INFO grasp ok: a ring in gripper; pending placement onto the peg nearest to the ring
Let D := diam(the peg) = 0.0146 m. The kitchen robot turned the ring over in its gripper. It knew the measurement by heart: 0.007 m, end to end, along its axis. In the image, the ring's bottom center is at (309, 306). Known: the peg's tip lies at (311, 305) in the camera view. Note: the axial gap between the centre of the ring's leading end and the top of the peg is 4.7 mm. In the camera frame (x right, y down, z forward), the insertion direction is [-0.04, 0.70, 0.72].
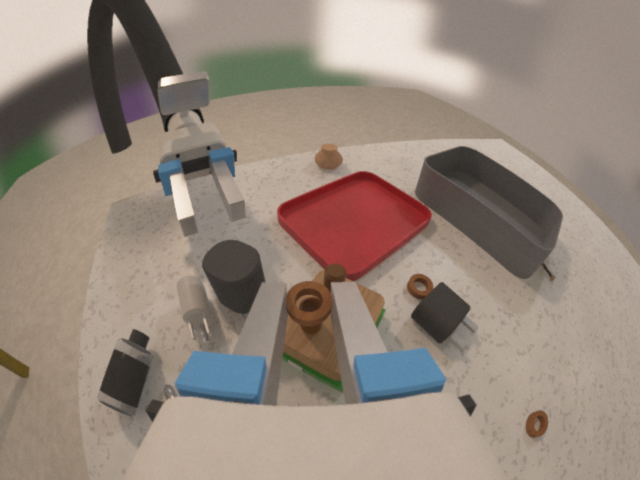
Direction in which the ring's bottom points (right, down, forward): [-0.03, 0.70, 0.71]
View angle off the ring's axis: 29.5°
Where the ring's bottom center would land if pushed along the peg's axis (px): (308, 310)

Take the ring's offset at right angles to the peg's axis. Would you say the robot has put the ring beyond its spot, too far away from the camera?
No
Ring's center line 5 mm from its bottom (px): (308, 301)
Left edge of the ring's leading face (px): (286, 305)

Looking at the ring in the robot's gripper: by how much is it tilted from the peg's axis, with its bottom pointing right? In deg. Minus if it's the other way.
+0.6
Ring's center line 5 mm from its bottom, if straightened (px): (309, 301)
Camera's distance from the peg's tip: 14.7 cm
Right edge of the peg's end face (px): (320, 305)
